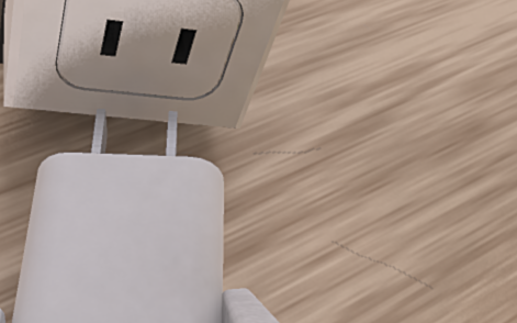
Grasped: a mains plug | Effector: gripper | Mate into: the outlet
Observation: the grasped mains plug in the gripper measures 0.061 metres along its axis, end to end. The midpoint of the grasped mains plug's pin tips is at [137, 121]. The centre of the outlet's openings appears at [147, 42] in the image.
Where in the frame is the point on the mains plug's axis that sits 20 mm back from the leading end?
[130, 205]
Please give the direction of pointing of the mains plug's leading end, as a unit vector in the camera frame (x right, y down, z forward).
[0.04, -0.82, 0.58]
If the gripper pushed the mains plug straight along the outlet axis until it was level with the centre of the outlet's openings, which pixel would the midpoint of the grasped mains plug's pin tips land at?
[135, 99]
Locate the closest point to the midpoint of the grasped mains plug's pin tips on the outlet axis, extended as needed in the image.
[150, 64]
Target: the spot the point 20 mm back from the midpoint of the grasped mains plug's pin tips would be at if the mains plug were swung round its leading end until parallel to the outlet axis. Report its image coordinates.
[146, 207]
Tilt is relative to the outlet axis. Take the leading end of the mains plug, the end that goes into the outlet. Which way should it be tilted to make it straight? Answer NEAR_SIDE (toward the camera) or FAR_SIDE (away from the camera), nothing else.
NEAR_SIDE
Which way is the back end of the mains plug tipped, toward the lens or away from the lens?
Toward the lens
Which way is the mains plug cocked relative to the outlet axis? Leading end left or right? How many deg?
8° right
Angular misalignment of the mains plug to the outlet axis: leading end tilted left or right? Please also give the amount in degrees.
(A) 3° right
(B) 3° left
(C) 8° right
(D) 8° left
C
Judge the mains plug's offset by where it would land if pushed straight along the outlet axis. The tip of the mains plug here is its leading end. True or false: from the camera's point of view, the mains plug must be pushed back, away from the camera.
False
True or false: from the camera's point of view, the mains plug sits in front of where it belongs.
False
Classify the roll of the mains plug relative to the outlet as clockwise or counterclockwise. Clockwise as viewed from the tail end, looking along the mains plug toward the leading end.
counterclockwise
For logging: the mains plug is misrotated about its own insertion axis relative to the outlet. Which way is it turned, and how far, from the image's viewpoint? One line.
counterclockwise 12 degrees
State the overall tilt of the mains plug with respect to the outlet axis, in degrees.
8
